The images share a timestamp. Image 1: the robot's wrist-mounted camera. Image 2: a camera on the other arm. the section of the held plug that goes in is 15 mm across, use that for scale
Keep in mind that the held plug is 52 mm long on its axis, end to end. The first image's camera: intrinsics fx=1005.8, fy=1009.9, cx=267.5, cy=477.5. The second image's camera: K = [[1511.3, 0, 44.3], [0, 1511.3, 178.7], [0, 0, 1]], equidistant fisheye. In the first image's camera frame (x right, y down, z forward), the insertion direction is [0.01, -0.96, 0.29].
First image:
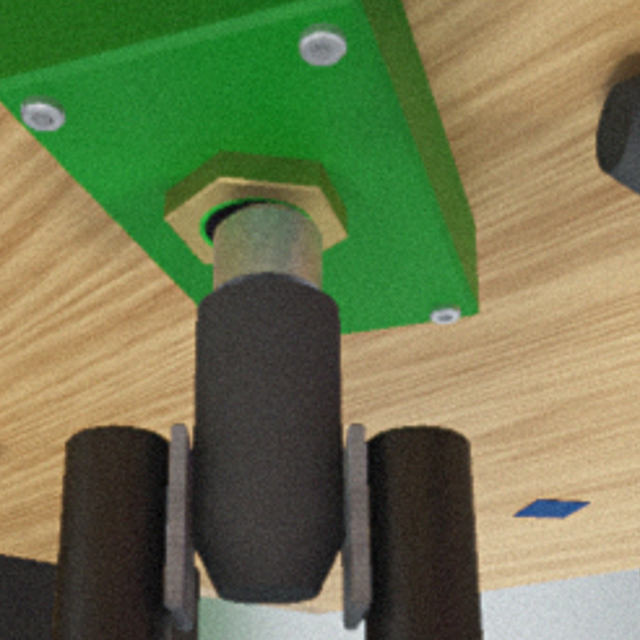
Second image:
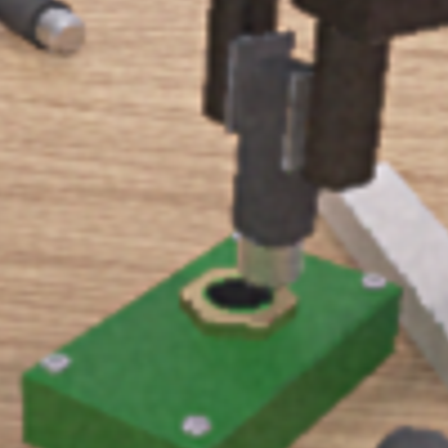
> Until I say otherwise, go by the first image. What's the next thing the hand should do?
Move the held plug 2 mm left and 7 mm away from the camera. Then slide it straight in.
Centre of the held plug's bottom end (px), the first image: (268, 224)
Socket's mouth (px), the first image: (257, 229)
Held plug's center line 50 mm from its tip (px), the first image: (268, 577)
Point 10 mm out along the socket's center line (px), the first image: (255, 291)
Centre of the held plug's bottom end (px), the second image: (267, 277)
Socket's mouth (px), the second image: (239, 294)
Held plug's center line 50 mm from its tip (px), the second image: (286, 76)
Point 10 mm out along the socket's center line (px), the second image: (241, 256)
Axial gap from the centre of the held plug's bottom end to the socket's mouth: 3 mm
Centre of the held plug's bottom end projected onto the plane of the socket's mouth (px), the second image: (267, 289)
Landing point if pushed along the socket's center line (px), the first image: (268, 204)

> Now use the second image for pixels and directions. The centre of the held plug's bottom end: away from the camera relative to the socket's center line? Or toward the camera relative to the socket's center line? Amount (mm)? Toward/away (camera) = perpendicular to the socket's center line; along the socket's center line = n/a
Away, 3 mm

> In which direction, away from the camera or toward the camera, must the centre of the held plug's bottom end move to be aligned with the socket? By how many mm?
Toward, 3 mm
